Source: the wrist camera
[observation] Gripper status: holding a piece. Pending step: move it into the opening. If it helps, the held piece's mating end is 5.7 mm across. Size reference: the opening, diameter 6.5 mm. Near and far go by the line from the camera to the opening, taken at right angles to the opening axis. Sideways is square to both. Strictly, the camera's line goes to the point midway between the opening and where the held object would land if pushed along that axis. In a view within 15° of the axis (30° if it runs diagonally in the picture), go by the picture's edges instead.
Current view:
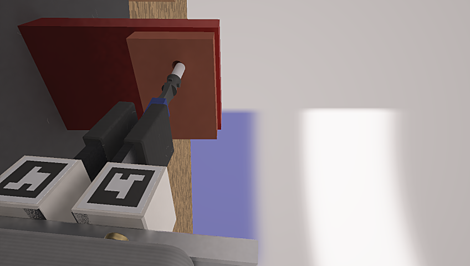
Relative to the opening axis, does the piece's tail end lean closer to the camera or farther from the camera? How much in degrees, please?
farther, 10.2°

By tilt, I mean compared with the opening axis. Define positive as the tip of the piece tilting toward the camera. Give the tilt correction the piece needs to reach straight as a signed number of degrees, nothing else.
-10.2
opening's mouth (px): (177, 66)
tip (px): (180, 67)
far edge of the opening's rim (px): (175, 70)
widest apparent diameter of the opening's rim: 11 px
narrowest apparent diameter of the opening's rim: 10 px
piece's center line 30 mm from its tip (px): (166, 96)
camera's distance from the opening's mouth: 15.4 cm
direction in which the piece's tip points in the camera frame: [0.08, -0.69, 0.72]
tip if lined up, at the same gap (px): (177, 66)
